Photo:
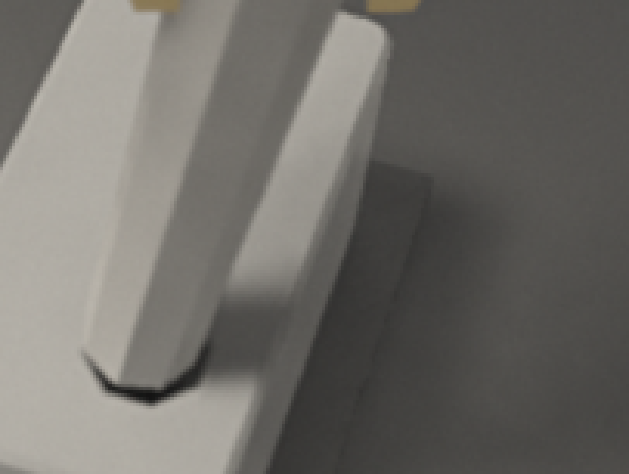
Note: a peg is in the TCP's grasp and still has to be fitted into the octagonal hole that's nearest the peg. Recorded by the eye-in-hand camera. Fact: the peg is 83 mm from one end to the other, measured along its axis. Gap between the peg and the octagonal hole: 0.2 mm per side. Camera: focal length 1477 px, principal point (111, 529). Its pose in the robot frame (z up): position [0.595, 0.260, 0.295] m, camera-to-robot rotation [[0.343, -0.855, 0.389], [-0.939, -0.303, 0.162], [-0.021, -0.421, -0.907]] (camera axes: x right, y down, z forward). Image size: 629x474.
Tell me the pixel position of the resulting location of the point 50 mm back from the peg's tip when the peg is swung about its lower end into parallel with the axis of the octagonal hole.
(137, 68)
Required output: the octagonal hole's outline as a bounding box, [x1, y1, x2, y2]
[89, 299, 207, 401]
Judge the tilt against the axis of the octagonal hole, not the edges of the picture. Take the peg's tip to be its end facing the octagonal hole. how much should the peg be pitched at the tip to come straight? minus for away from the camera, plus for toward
+2°
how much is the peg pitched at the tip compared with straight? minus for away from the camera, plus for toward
-2°
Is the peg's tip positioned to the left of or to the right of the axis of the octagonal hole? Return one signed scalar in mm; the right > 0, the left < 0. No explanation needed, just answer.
-1.2
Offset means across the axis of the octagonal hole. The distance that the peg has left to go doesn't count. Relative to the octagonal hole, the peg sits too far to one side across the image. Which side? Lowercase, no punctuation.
left
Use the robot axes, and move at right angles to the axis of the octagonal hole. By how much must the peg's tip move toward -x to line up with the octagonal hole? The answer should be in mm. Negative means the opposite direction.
0.5
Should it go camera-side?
Yes.
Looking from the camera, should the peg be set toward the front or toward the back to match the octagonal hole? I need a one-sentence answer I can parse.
It should be set toward the front.
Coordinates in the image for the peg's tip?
(139, 337)
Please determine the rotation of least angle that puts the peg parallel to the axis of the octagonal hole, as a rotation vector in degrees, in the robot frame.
[-10, -1, 0]
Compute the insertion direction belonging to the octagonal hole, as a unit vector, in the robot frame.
[0.00, 0.00, -1.00]
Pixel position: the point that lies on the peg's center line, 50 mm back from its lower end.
(221, 87)
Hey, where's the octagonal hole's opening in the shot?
(148, 349)
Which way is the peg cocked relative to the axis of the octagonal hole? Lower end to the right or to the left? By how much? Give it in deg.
left, 10°
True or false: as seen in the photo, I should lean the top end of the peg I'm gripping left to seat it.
True
